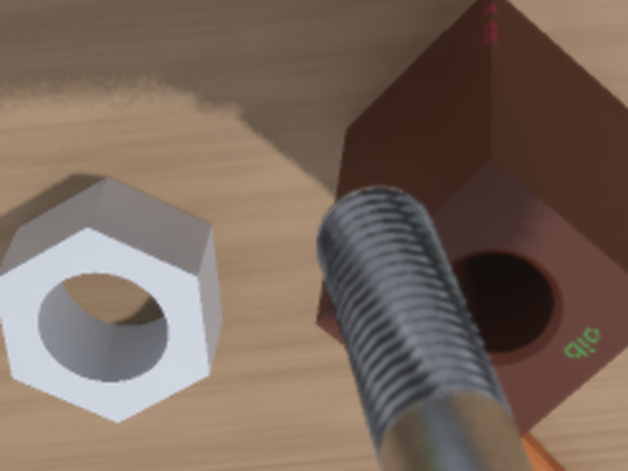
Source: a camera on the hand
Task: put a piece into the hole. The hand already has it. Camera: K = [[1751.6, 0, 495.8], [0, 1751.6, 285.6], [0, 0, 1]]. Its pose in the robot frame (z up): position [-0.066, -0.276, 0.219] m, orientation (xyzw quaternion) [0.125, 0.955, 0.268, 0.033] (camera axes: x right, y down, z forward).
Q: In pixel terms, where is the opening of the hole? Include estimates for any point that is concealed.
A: (494, 308)
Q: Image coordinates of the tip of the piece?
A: (373, 235)
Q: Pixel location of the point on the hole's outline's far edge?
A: (490, 358)
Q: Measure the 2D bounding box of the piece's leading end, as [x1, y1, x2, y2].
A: [315, 184, 430, 285]
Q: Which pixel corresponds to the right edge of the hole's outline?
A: (554, 311)
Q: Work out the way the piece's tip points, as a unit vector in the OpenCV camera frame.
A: [-0.23, -0.52, 0.82]
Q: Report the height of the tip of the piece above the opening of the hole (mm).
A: 5.3 mm
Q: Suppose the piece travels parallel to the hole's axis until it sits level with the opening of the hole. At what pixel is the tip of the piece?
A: (376, 209)
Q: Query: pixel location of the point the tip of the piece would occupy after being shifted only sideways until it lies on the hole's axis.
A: (494, 336)
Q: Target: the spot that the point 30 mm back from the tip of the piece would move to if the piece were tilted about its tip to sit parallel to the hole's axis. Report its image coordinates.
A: (353, 412)
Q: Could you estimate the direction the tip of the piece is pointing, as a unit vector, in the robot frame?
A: [0.22, -0.08, -0.97]
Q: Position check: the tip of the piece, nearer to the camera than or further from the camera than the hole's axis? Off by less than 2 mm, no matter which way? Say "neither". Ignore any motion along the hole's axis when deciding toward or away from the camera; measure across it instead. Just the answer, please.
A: nearer
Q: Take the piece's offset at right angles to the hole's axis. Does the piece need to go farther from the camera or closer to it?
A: Farther from the camera, by 11.1 mm.
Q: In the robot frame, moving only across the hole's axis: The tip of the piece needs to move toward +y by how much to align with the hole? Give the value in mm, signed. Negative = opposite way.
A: 14.5
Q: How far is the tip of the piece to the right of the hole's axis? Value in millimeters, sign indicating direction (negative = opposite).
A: -12.6
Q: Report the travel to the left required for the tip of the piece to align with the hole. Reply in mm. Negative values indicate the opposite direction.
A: -12.6
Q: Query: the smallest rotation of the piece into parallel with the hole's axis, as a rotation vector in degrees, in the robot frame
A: [5, 13, 0]
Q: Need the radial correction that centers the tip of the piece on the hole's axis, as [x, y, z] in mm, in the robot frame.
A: [-8.5, 14.5, 0.0]
